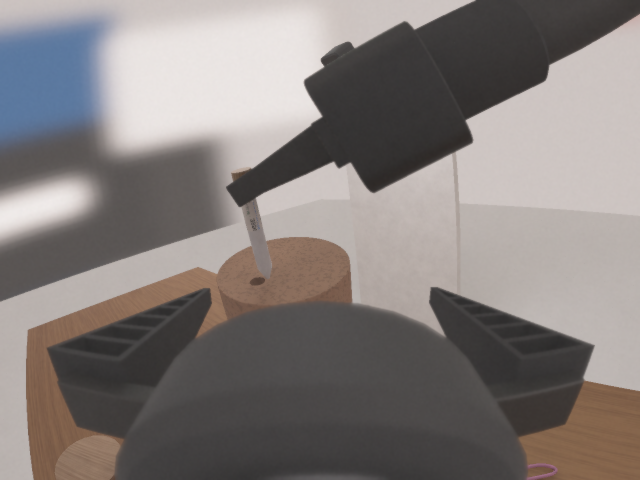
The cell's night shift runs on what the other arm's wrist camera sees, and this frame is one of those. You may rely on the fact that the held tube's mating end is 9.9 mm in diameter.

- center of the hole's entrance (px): (257, 281)
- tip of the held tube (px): (268, 278)
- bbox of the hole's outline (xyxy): [249, 277, 265, 285]
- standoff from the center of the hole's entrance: 2.6 mm
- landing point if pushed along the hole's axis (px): (268, 281)
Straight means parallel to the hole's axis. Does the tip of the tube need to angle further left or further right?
Further left
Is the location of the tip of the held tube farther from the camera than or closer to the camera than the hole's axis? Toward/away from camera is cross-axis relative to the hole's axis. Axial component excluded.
closer
